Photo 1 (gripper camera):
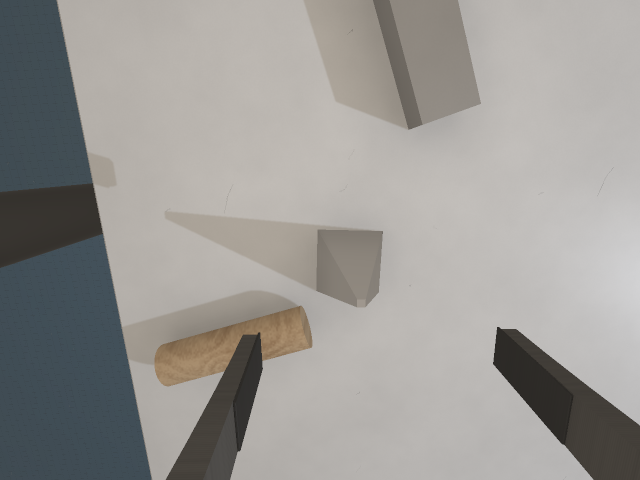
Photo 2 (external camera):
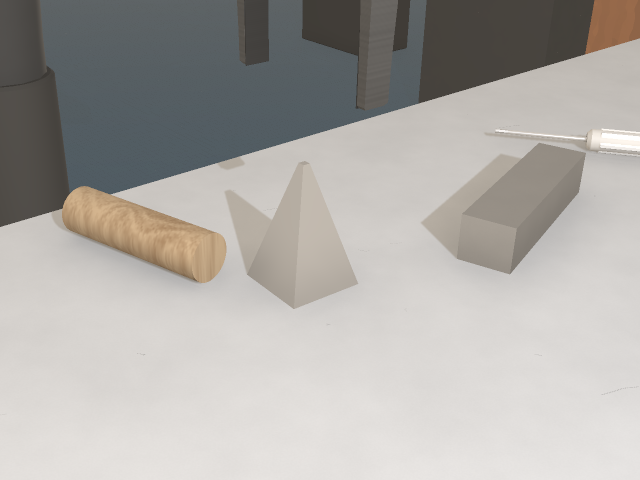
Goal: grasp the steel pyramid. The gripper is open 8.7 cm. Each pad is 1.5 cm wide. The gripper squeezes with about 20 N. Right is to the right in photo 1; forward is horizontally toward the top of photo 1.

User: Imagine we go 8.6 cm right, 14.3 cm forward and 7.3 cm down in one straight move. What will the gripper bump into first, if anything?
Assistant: Nothing
